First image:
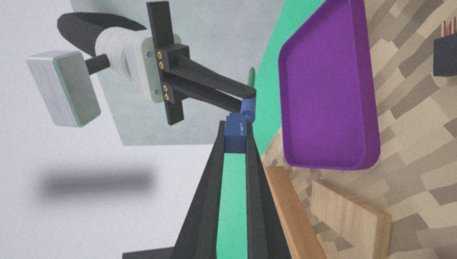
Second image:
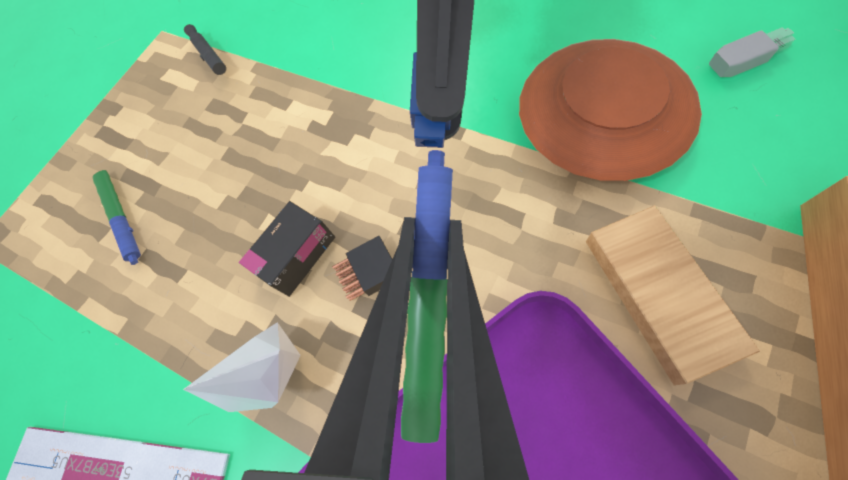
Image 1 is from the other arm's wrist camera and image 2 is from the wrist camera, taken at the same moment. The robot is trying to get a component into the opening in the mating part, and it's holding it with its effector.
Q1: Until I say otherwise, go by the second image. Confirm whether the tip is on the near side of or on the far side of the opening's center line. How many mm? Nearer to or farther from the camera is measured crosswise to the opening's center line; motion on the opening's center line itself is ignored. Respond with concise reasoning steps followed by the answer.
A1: The second image: tip at (436, 151), opening at (429, 143)
The first image: tip at (246, 122), opening at (236, 119)
Let g be the gap along the axis, d the offset away from the second image's camera, and s the offset to the right in the second image
s ≈ 2.3 mm
In the second image it looks 2.4 mm out along the axis: 0.94 g + 0.34 d = 2.4
In the first image it looks 6.3 mm across the axis (right is positive): 1.0 d + 0.02 s = 6.3
Solving: g = 0.3 mm, d = 6.3 mm
Answer: far side, 6.3 mm
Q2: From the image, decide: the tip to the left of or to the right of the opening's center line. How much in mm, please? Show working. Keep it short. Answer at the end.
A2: Tip at (436, 151), opening at (429, 143)
Gap along the axis ≈ 0.3 mm
Pushed straight in, it lands at (436, 151)
Its miss has a component of 7.9 px right
Scale that way ≈ 3.48 px/mm
Offset = 7.9 / 3.48 = 2.3 mm
Answer: right, 2.3 mm
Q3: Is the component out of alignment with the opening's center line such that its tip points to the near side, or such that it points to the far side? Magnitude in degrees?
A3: near side, 4°
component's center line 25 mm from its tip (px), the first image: (249, 102)
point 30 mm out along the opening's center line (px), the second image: (423, 249)
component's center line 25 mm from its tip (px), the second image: (431, 236)
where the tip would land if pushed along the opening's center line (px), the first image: (246, 122)
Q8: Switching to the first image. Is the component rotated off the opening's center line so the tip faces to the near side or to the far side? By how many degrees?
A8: 0°
